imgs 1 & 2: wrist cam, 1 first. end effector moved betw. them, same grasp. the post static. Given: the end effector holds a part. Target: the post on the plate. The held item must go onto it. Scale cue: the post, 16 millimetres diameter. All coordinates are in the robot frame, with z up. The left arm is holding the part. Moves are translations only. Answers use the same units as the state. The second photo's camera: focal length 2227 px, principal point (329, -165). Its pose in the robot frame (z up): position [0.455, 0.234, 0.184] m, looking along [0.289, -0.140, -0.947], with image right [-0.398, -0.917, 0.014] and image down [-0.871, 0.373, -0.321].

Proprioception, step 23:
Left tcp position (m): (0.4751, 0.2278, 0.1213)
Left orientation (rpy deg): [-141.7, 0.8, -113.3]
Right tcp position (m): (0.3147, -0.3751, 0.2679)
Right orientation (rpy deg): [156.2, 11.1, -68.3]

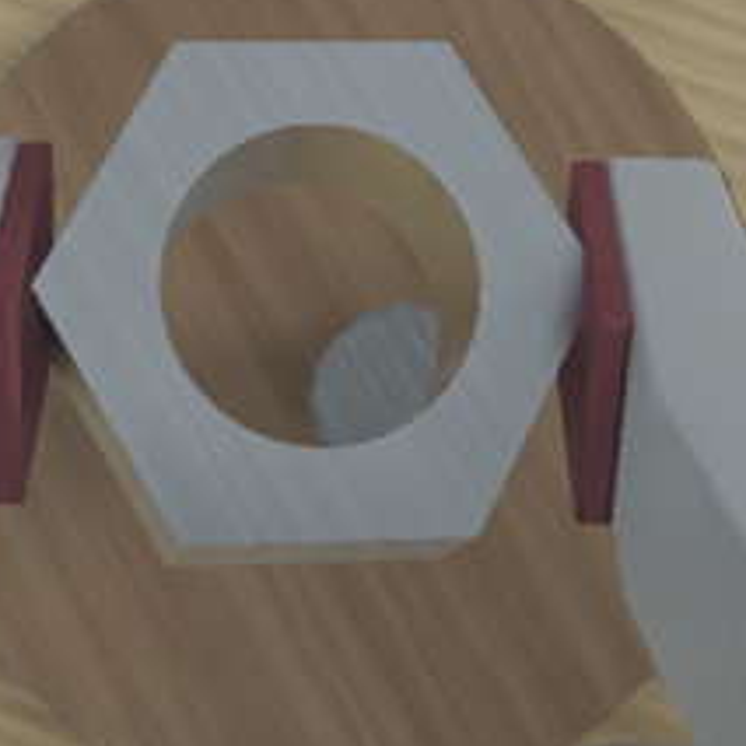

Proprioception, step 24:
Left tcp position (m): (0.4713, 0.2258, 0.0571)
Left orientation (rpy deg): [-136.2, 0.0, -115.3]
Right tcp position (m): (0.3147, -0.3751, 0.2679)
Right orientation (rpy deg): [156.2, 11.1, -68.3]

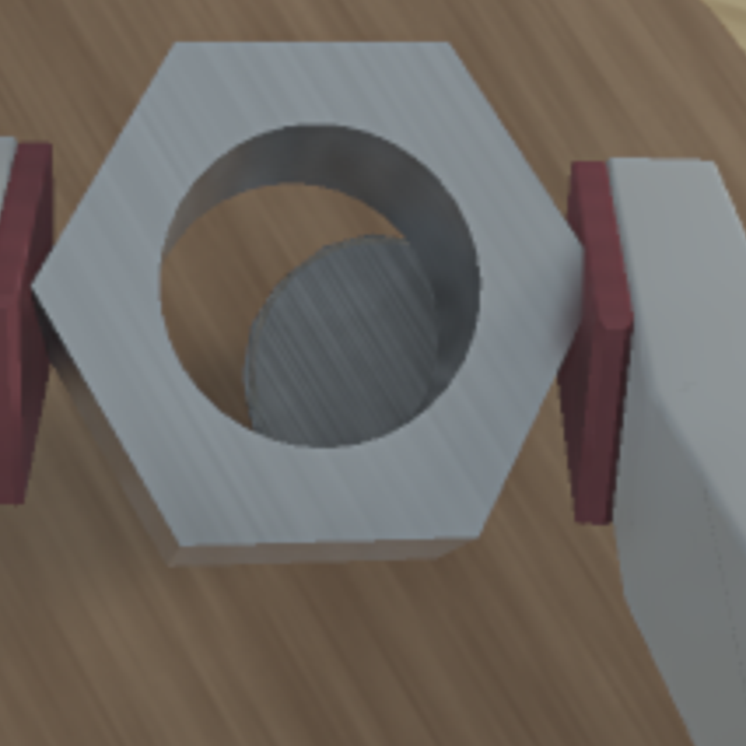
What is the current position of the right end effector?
(0.3147, -0.3751, 0.2679)
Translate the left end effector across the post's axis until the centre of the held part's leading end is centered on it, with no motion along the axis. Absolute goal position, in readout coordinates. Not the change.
(0.4673, 0.2221, 0.0571)
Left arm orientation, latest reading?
[-136.2, 0.0, -115.3]
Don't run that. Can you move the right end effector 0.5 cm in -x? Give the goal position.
(0.3097, -0.3751, 0.2679)
